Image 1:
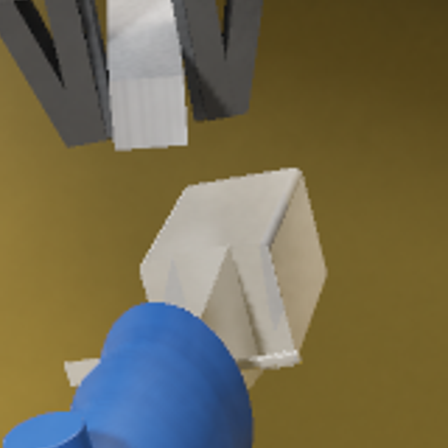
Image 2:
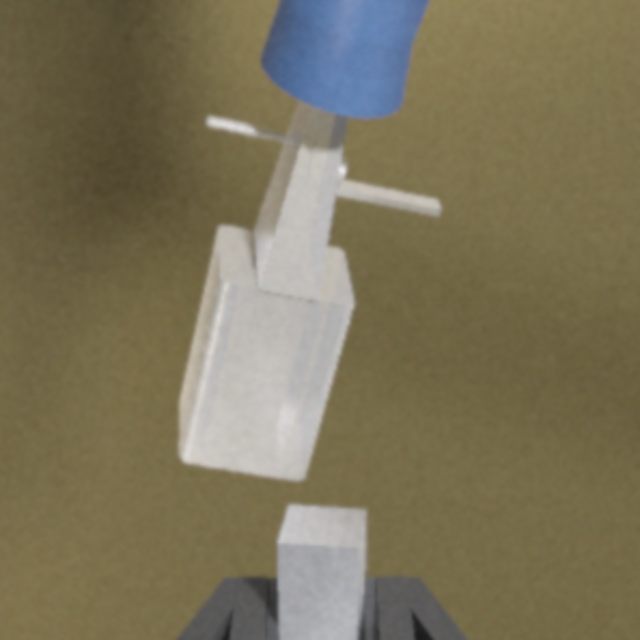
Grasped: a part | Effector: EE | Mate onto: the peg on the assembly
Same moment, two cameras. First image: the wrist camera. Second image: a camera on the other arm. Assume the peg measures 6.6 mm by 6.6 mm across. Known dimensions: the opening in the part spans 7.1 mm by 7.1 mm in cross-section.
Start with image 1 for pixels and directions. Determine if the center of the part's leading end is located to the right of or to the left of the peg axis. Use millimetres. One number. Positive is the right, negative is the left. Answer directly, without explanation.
8
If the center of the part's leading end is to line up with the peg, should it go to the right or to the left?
Left
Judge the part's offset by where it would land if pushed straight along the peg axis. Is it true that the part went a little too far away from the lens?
Yes
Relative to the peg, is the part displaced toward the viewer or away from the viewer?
Away from the viewer
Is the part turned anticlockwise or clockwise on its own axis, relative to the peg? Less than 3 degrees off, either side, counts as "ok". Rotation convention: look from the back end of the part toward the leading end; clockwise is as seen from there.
Anticlockwise
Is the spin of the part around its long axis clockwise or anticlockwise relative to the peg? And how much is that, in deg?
11 degrees anticlockwise
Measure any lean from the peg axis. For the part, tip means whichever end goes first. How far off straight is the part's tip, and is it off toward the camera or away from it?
4°, away from the camera
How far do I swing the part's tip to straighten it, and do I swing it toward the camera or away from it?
4°, toward the camera
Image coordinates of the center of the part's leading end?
(255, 232)
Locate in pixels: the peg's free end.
(148, 113)
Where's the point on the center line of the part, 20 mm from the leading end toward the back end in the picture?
(212, 326)
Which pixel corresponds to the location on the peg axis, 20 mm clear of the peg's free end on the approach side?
(155, 208)
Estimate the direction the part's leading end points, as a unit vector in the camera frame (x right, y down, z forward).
[0.23, -0.44, 0.87]
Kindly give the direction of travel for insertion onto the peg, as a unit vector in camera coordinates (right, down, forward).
[-0.02, -0.49, 0.87]
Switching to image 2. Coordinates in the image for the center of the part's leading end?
(240, 440)
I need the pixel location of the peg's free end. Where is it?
(322, 525)
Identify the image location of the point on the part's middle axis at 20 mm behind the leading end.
(291, 238)
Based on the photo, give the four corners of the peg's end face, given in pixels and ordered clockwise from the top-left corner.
(289, 505), (365, 509), (358, 547), (277, 542)
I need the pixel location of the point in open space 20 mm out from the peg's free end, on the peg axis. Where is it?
(323, 297)
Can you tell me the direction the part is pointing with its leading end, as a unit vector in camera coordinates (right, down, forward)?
[-0.24, 0.81, 0.53]
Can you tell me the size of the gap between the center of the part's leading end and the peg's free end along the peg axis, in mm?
2
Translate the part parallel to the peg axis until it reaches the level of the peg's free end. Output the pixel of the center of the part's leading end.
(240, 458)
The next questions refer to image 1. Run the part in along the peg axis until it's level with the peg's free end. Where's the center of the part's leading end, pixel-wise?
(254, 223)
